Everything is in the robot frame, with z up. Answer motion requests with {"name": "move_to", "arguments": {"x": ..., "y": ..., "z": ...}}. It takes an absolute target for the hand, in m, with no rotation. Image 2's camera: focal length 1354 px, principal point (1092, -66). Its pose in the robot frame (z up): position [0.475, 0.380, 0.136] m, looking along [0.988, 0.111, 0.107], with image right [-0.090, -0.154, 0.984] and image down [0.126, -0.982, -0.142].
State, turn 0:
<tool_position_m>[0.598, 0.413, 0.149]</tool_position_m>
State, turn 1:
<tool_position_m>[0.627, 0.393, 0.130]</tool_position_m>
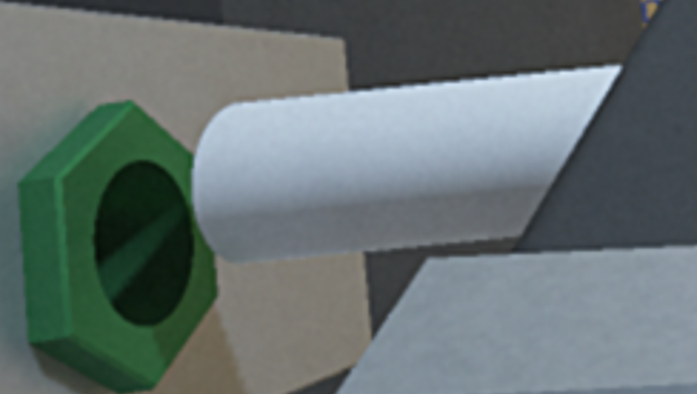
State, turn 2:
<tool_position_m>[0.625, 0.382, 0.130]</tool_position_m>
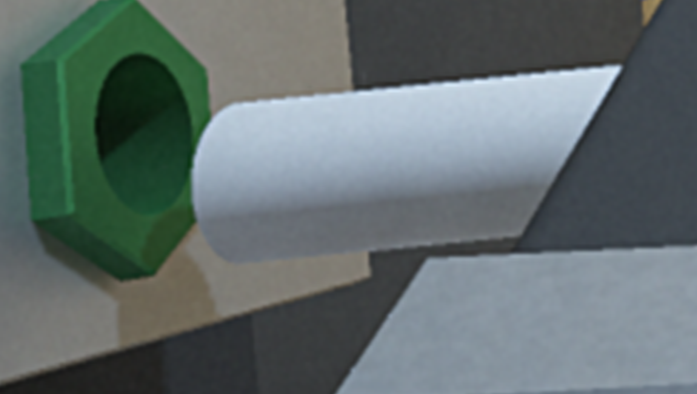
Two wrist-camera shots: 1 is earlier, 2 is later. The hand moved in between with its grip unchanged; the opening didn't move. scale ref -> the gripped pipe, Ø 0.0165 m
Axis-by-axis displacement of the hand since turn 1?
[-0.002, -0.011, 0.000]
